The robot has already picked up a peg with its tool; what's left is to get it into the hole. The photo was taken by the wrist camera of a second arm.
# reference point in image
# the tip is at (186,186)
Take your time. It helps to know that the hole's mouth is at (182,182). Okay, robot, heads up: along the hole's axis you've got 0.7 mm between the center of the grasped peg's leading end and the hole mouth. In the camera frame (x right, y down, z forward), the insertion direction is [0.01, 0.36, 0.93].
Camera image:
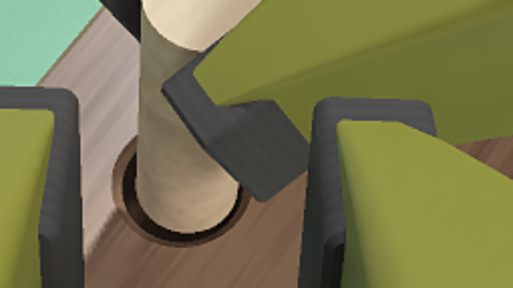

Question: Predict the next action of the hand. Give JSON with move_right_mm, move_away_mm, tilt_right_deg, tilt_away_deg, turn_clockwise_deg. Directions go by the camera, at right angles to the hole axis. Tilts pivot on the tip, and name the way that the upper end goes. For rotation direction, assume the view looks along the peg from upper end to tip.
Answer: {"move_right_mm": -0.5, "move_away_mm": 1.0, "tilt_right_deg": -6, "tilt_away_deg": 0, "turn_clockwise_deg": 0}
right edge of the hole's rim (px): (242,174)
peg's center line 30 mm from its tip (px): (200,53)
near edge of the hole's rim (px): (188,237)
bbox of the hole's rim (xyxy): [120, 127, 243, 238]
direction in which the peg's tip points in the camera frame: [-0.08, 0.37, 0.92]
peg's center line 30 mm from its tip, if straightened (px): (171,56)
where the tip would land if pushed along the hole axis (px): (187,189)
